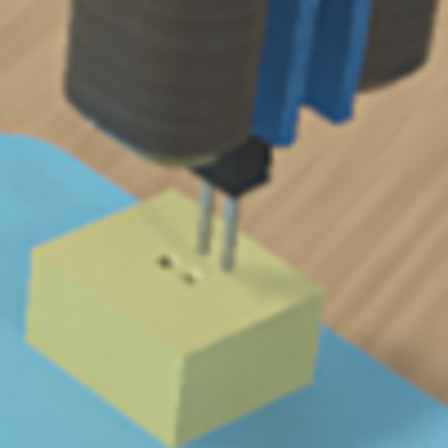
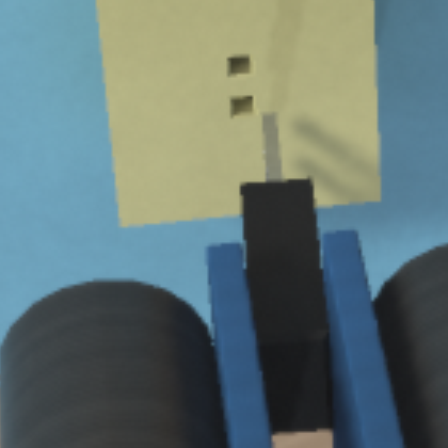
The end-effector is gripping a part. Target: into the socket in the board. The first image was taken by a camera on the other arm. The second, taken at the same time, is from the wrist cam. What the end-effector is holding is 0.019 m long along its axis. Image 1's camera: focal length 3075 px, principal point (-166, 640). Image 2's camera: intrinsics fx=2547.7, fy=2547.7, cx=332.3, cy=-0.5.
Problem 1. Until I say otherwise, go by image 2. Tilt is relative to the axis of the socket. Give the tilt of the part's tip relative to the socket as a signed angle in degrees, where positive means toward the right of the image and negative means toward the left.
+2°

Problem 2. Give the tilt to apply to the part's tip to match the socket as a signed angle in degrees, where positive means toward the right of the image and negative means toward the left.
-2°

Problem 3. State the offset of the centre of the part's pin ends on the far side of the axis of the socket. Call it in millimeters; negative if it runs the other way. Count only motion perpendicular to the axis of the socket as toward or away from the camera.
2.4
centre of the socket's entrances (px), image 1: (178, 269)
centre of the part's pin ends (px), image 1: (214, 261)
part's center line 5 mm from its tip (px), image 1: (219, 204)
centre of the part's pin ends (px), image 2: (270, 138)
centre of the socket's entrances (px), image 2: (242, 87)
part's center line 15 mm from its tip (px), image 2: (288, 325)
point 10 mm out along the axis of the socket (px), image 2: (259, 203)
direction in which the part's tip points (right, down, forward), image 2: [-0.08, -0.54, 0.84]
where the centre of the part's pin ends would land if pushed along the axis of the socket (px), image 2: (267, 121)
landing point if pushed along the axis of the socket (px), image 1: (212, 278)

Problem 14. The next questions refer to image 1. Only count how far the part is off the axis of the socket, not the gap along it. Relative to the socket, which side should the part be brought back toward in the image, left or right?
Left

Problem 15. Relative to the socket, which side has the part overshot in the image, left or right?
Right
